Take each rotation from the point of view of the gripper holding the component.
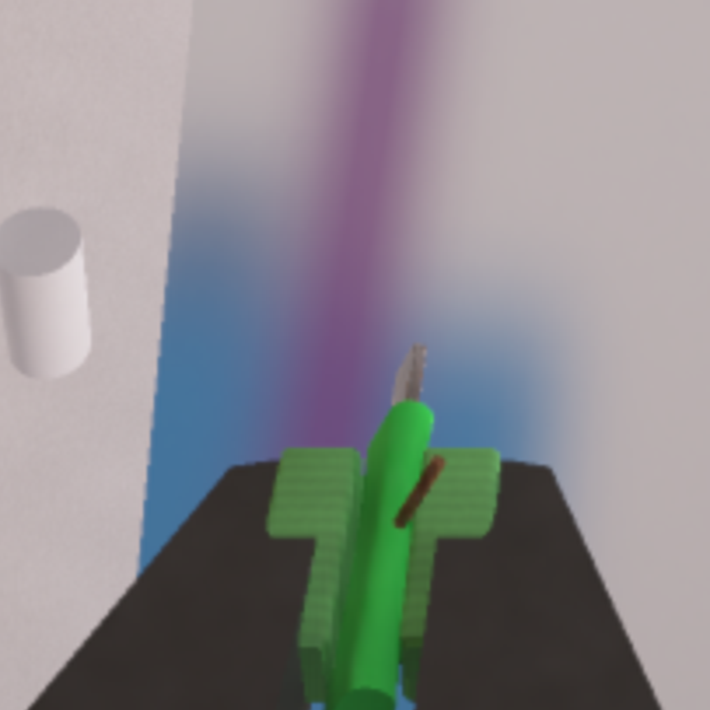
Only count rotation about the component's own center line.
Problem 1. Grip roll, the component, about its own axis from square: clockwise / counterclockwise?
Clockwise

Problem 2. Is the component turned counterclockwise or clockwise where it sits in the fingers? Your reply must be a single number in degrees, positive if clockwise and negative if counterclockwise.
26.4
